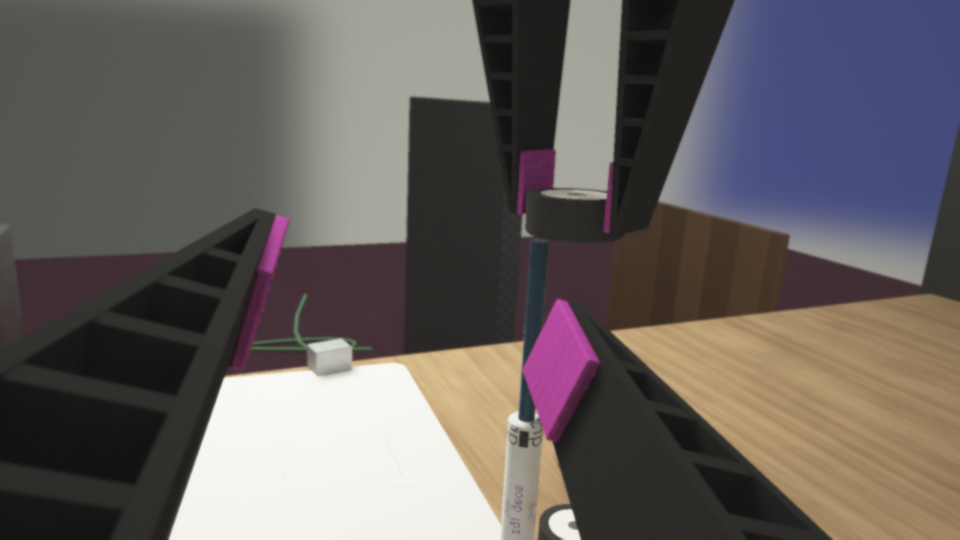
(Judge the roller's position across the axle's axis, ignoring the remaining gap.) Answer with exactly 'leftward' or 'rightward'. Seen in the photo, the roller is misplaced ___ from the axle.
rightward
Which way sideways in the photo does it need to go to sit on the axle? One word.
left
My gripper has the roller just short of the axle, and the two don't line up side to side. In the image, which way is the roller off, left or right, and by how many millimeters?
Right, 11 mm
